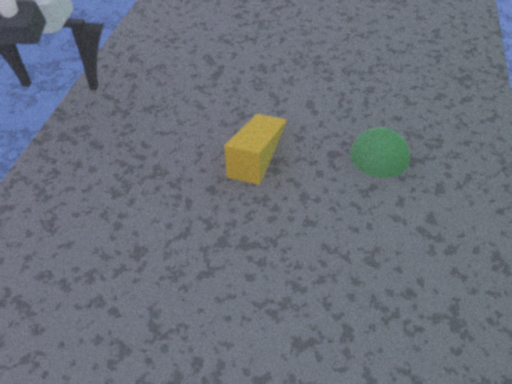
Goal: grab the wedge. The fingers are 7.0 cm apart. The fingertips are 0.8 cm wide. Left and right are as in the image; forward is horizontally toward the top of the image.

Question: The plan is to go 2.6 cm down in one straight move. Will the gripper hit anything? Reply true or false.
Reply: true
